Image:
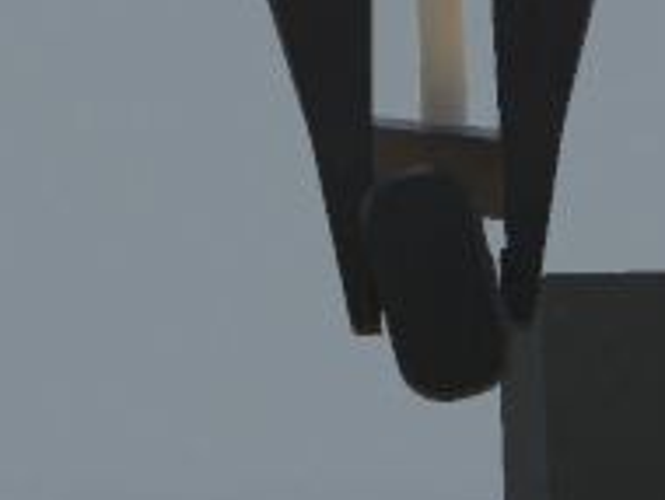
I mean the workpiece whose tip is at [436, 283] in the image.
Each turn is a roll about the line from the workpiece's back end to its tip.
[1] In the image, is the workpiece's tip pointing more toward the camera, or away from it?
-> Toward
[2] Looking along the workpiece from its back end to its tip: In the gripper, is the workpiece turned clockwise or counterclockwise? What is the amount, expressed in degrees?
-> 13 degrees clockwise
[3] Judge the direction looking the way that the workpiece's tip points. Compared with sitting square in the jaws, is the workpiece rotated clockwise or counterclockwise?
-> Clockwise
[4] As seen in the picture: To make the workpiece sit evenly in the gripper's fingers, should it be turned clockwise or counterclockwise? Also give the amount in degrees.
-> 13 degrees clockwise
